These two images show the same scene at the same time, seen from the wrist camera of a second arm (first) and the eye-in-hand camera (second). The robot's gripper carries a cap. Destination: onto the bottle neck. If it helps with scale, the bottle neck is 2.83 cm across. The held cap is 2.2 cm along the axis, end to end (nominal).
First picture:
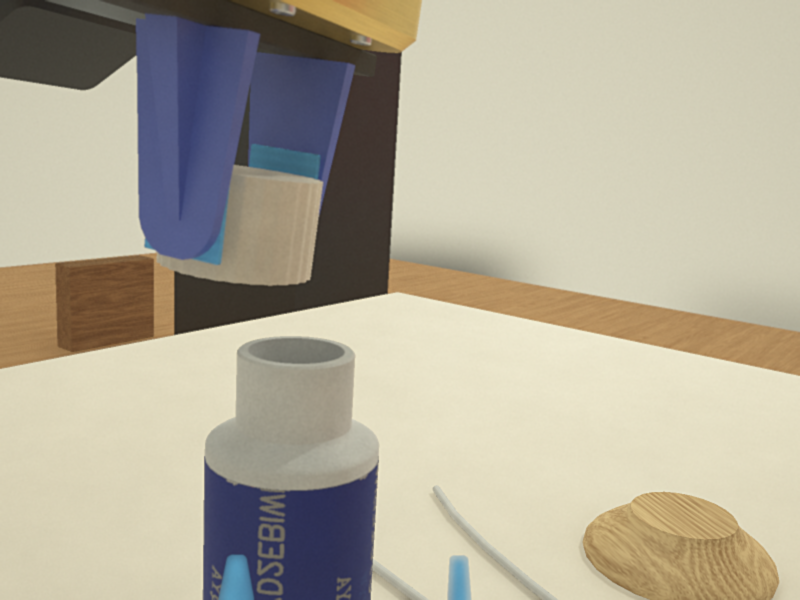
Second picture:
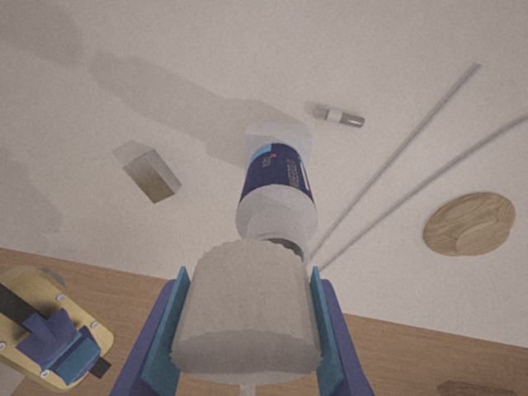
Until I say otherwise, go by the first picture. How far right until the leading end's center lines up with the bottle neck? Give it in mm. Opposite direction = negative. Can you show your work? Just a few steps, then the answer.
Leading end at (234,268), bottle neck at (296,350)
Gap along the axis ≈ 19.6 mm
Pushed straight on, it lands at (233,349)
Its miss has a component of 63.2 px left
Scale that way ≈ 4.25 px/mm
Offset = 63.2 / 4.25 = 14.9 mm
=> 14.9

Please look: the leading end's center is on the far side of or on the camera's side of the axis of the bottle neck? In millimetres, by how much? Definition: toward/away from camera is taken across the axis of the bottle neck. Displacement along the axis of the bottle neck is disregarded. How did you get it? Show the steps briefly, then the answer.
The first picture: leading end at (234,268), bottle neck at (296,350)
The second picture: leading end at (251,277), bottle neck at (276,258)
Let g be the gap along the axis, d the offset away from the first picture's camera, and s the offset to the right in the first picture
s ≈ -14.9 mm
In the first picture it looks 18.7 mm out along the axis: 0.96 g + 0.27 d + 0.01 s = 18.7
In the second picture it looks -7.9 mm across the axis (right is positive): 0.86 d + 0.51 s = -7.9
Solving: g = 19.7 mm, d = -0.4 mm
=> camera's side, 0.4 mm

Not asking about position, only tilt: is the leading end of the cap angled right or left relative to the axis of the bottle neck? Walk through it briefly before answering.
Leading end at (234,268)
20 mm back along its center line: (244,182)
If it were straight, that would be at (236,181)
The difference has a component of 8.2 px right
At about 4.49 px/mm, that's 8.2 / 4.49 = 1.8 mm
Its rear end leans asin(1.8 / 20) = 5° that way, so its leading end points left
=> left
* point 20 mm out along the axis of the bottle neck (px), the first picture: (299,268)
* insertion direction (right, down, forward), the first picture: [-0.06, 0.98, 0.20]
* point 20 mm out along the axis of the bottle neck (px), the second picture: (276,302)
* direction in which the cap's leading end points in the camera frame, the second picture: [0.00, -0.59, 0.81]
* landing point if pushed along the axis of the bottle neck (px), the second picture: (256,235)
